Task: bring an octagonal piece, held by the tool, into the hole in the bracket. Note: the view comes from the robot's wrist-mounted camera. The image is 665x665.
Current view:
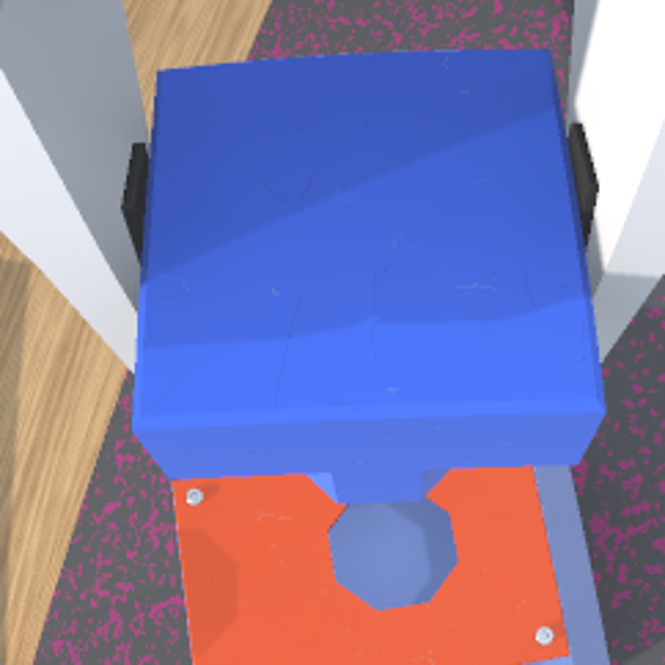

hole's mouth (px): (393, 545)
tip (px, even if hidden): (376, 412)
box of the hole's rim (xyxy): [328, 483, 457, 609]
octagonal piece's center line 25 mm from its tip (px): (370, 345)
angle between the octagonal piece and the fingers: 12.1°
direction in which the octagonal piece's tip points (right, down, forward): [0.09, 0.22, 0.97]
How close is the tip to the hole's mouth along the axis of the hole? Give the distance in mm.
Unclear when looking along the axis: roughly 69 to 94 mm. A side view would help.
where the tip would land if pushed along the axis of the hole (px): (385, 541)
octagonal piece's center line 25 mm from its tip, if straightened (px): (370, 345)
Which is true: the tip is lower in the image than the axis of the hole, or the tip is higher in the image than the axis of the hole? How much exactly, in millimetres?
0.9 mm higher
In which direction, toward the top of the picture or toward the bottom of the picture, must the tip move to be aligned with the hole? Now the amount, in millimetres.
0.9 mm down
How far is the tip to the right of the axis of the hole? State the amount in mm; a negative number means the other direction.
-1.8
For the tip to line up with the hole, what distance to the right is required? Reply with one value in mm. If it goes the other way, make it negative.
1.8
